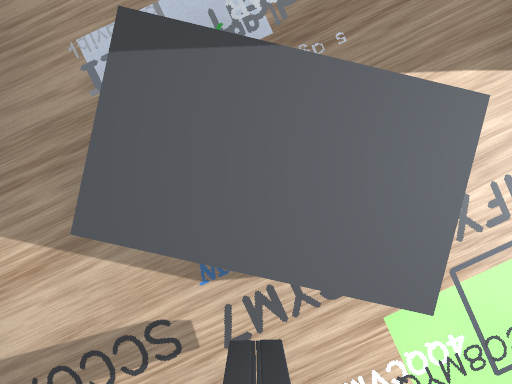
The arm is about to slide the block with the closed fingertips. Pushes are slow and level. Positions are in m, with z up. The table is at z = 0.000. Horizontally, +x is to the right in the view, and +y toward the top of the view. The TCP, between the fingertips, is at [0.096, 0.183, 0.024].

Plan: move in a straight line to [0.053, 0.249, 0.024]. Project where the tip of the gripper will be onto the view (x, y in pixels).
[118, 151]

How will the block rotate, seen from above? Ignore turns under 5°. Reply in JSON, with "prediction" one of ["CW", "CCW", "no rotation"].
{"prediction": "CW"}

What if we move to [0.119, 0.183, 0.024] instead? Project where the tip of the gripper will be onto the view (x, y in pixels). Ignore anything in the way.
[324, 354]
